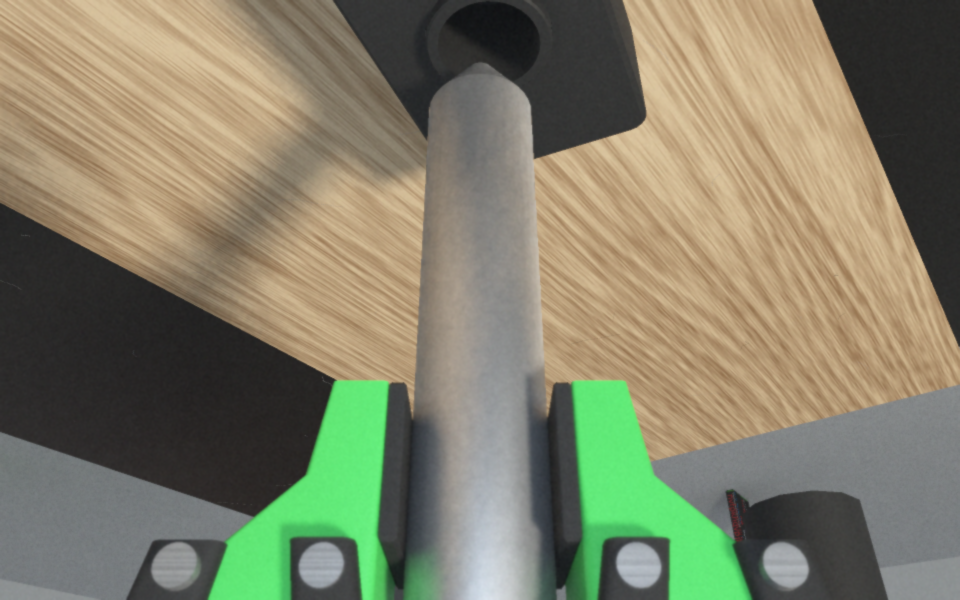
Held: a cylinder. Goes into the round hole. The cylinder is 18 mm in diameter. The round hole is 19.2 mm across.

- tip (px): [480, 73]
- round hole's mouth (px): [488, 46]
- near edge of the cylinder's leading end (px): [479, 62]
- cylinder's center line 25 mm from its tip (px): [480, 174]
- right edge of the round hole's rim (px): [540, 45]
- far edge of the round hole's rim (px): [489, 86]
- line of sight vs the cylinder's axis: 40 deg
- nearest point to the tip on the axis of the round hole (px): [489, 67]
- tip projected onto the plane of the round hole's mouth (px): [479, 52]

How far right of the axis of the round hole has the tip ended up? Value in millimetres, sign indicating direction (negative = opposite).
-1.7

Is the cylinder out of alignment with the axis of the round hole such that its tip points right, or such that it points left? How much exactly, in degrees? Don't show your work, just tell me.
0 deg

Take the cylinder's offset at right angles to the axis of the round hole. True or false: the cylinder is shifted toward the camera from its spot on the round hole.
False

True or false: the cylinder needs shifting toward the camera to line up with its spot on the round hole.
True
